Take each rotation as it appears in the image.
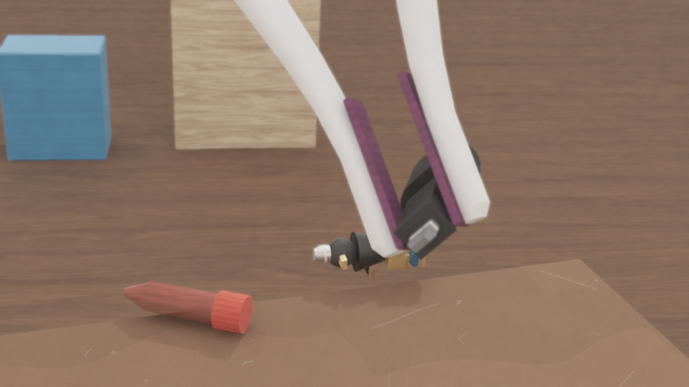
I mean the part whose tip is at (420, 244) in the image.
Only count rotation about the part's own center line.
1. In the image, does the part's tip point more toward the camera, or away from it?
toward
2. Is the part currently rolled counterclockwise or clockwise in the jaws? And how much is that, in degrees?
counterclockwise, 17°
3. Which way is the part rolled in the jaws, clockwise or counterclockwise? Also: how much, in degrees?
counterclockwise, 17°
